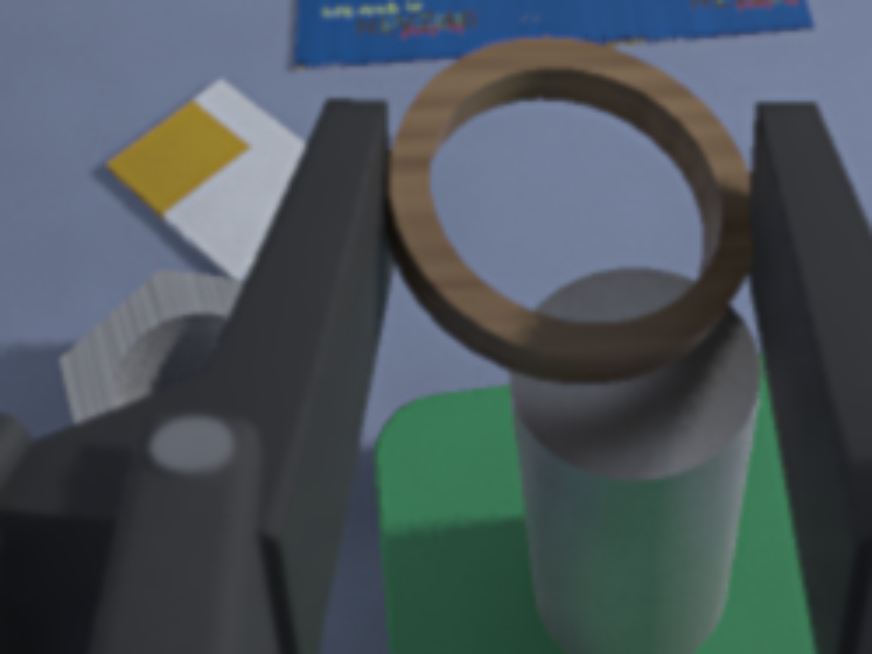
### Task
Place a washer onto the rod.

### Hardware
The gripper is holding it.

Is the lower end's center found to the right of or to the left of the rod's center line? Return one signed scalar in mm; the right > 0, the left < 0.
-5.8

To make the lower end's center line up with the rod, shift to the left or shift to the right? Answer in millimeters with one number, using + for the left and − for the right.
-5.8

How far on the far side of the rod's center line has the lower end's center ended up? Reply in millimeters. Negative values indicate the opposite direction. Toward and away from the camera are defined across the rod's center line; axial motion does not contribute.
11.0

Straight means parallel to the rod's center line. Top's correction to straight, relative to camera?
6° away from the camera.

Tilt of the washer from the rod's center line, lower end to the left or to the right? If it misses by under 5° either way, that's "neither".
Left

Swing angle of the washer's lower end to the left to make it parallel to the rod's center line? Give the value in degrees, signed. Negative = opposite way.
-15
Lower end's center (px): (564, 219)
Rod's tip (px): (634, 368)
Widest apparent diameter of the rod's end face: 252 px
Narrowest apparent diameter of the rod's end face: 211 px
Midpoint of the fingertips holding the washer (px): (570, 184)
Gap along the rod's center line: 7.2 mm
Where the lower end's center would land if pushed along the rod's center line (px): (567, 267)
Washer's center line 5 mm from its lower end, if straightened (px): (562, 183)
